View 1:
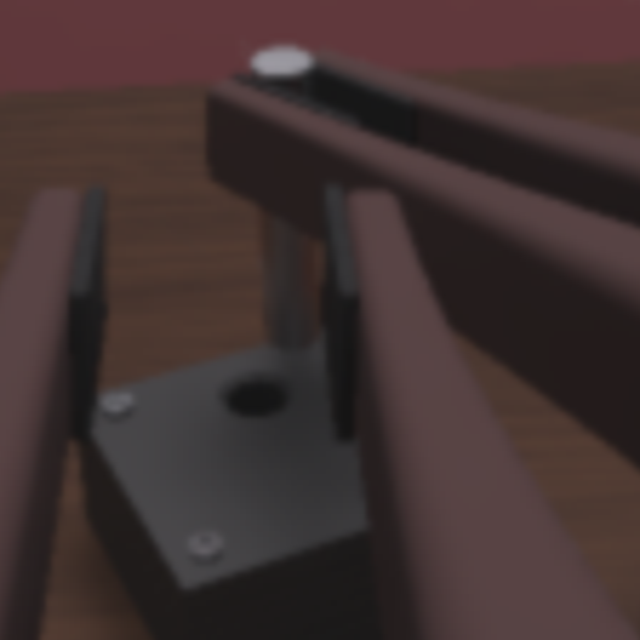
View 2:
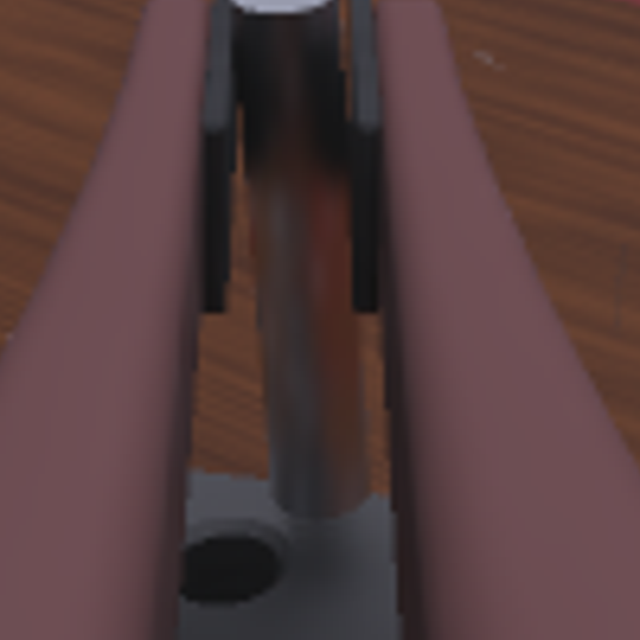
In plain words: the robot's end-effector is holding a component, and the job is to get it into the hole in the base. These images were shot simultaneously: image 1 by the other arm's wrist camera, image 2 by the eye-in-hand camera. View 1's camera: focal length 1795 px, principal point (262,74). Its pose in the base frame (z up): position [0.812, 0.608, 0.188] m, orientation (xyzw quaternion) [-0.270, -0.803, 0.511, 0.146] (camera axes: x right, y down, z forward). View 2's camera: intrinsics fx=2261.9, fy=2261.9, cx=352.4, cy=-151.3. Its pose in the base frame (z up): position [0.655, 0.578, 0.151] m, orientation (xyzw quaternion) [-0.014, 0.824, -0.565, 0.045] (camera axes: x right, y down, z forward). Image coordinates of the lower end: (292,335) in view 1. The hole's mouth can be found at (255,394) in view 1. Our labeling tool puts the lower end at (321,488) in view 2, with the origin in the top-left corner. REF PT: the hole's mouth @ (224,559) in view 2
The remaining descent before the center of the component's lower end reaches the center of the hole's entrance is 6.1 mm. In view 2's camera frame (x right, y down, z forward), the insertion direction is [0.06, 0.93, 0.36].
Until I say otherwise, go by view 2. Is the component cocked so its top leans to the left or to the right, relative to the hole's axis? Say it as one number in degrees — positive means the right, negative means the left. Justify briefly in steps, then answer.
Lower end at (321,488)
30 mm back along its center line: (298,184)
If it were straight, that would be at (298,184)
The difference has a component of 0.0 px to the right
At about 12.18 px/mm, that's 0.0 / 12.18 = 0.0 mm
Its top leans asin(0.0 / 30) = 0° that way
Answer: 0
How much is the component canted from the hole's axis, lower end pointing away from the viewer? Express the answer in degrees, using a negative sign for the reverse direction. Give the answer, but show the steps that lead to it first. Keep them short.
If it were straight, the component would be seen about 53° from end-on
It's seen about 53° from end-on
Its top leans 53 - 53 = 0°
Answer: 0
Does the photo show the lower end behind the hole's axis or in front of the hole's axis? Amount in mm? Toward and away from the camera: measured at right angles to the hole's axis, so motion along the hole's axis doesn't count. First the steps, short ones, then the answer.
View 2: lower end at (321,488), hole at (224,559)
View 1: lower end at (292,335), hole at (255,394)
Let g be the gap along the axis, d the offset away from view 2's camera, and s the offset to the right in view 2
s ≈ 8.9 mm
In view 2 it looks 4.9 mm out along the axis: 0.79 g + 0.62 d - 0.02 s = 4.9
In view 1 it looks 6.2 mm across the axis (right is positive): -0.68 d + 0.73 s = 6.2
Solving: g = 6.1 mm, d = 0.4 mm
Answer: Behind, 0.4 mm
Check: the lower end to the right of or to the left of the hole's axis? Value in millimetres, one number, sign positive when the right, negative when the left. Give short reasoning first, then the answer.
Lower end at (321,488), hole at (224,559)
Gap along the axis ≈ 6.1 mm
Pushed straight in, it lands at (325,545)
Its miss has a component of 102.0 px to the right
Scale that way ≈ 11.43 px/mm
Offset = 102.0 / 11.43 = 8.9 mm
Answer: 8.9
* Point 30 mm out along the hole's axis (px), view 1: (247,227)
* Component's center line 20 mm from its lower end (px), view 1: (288,225)
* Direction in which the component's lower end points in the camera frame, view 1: [0.04, 0.90, 0.44]
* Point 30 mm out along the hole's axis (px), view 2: (196,262)
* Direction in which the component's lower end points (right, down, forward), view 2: [0.06, 0.93, 0.36]
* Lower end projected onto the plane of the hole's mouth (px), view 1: (293,367)
